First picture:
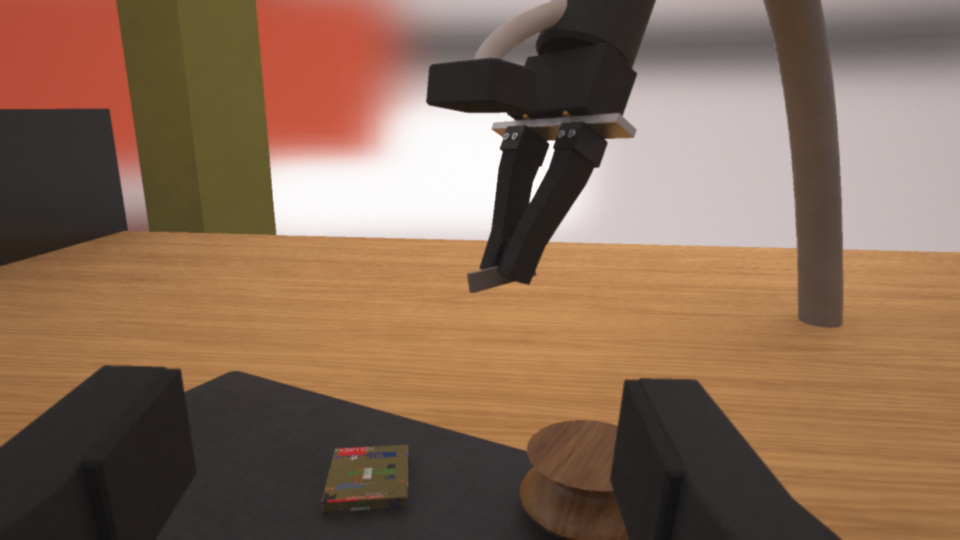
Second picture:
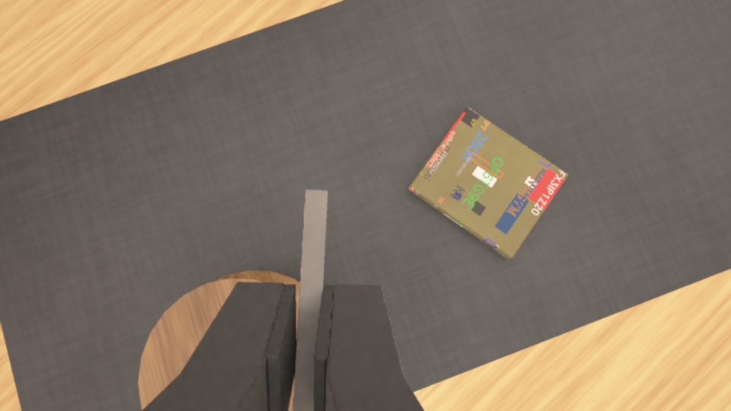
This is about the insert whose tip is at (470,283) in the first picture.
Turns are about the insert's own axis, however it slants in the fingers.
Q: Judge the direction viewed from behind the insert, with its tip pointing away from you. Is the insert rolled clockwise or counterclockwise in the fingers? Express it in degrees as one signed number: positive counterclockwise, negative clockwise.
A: -6
